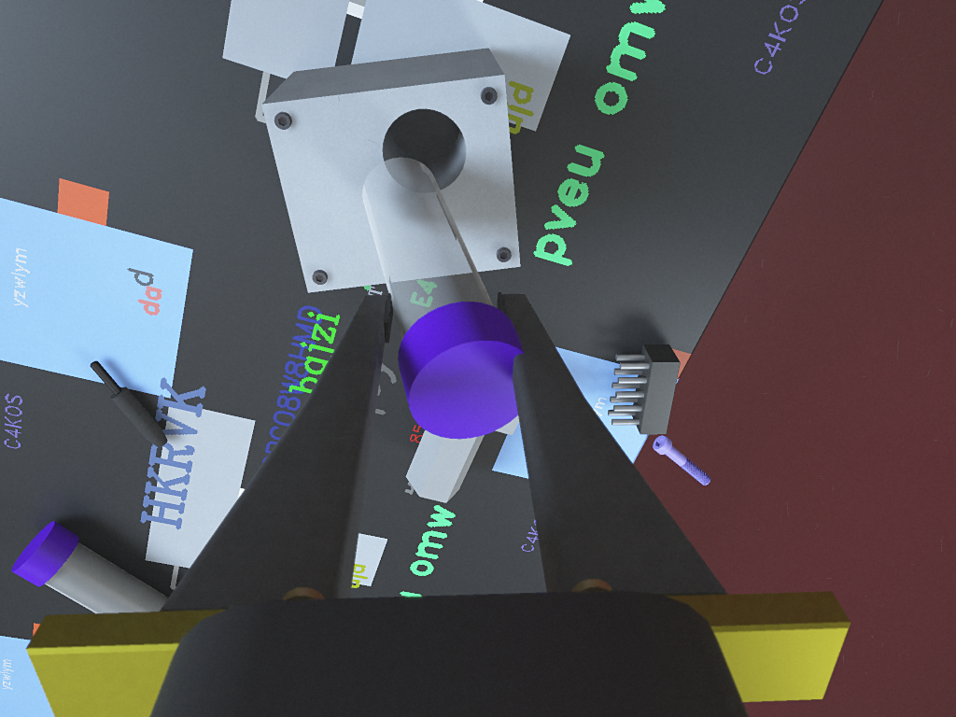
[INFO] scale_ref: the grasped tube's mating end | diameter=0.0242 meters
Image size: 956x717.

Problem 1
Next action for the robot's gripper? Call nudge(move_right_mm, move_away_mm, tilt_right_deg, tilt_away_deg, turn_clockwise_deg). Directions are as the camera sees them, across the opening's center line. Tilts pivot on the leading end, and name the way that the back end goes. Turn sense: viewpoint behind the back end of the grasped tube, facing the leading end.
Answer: nudge(7.3, -11.8, -12, -9, 0)
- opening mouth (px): [424, 152]
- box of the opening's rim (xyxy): [382, 108, 466, 193]
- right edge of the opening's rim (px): [466, 155]
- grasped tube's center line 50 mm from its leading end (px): [430, 275]
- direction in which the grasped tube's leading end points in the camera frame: [-0.25, -0.62, 0.74]
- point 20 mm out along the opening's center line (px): [424, 169]
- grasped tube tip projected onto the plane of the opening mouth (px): [400, 186]
